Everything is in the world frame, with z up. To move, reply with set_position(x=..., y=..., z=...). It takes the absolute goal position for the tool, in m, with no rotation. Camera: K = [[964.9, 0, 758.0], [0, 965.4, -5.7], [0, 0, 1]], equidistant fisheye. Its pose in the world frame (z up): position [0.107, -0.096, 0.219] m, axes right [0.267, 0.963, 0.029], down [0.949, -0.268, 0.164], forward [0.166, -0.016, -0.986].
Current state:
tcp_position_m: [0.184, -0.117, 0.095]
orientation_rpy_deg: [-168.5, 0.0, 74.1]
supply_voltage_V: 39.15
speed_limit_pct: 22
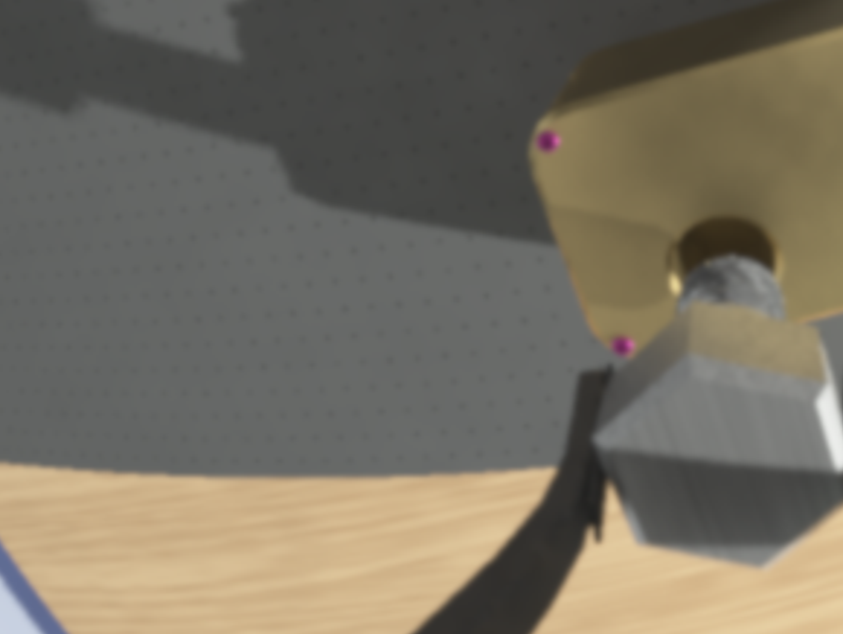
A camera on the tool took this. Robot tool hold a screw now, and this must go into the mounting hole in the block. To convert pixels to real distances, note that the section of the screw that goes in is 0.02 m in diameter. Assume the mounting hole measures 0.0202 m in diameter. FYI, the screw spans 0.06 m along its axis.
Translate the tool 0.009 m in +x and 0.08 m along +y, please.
set_position(x=0.193, y=-0.037, z=0.095)

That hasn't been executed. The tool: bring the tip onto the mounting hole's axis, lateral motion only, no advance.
set_position(x=0.180, y=-0.117, z=0.095)
